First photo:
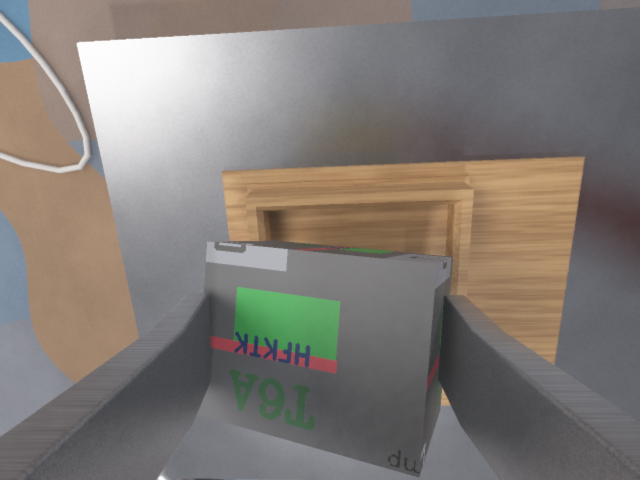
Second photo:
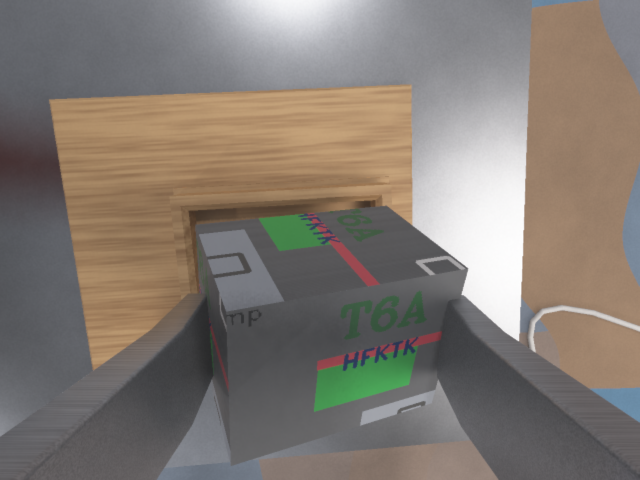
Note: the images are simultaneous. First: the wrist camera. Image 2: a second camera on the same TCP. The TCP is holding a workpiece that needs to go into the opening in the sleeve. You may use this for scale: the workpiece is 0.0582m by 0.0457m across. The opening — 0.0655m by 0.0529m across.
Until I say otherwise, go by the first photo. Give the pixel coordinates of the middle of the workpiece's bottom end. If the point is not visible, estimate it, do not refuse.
(352, 319)
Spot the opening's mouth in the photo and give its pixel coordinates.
(359, 280)
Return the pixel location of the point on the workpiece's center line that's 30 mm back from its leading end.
(316, 339)
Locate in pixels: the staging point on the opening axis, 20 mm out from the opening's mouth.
(361, 306)
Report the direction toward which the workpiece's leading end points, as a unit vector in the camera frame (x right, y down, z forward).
[0.38, 0.00, 0.93]
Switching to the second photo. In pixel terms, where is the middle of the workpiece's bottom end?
(295, 281)
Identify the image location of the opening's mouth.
(288, 279)
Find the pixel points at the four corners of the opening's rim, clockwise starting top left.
(187, 211), (376, 200), (380, 342), (202, 355)
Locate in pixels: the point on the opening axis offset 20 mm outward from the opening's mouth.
(287, 297)
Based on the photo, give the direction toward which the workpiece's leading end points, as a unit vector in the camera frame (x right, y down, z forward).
[-0.38, -0.45, 0.80]
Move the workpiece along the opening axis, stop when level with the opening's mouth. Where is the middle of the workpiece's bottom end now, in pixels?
(294, 266)
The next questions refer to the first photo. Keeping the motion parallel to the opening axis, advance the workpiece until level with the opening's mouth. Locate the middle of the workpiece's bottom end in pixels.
(351, 292)
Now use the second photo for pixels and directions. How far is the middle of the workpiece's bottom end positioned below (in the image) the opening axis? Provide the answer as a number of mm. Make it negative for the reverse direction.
-4.9
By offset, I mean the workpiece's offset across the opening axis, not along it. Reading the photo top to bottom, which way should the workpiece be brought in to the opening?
Toward the bottom
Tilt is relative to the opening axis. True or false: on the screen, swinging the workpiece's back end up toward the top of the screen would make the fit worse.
False
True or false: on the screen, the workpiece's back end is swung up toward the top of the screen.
False
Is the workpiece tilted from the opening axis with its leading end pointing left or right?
Left
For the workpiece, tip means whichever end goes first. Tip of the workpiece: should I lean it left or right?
Right.
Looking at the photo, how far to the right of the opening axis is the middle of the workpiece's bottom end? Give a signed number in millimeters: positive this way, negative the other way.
2.5
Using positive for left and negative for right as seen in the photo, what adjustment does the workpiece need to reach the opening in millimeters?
+2.5 mm
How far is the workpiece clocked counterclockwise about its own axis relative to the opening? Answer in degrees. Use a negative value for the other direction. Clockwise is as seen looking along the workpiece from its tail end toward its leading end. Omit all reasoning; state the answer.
-3
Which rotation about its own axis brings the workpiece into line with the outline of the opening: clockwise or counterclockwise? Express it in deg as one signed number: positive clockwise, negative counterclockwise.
-3
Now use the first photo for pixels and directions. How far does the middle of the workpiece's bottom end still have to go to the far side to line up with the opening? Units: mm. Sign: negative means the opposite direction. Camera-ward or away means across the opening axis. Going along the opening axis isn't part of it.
-4.8
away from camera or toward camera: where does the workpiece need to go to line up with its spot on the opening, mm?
toward camera, 4.8 mm
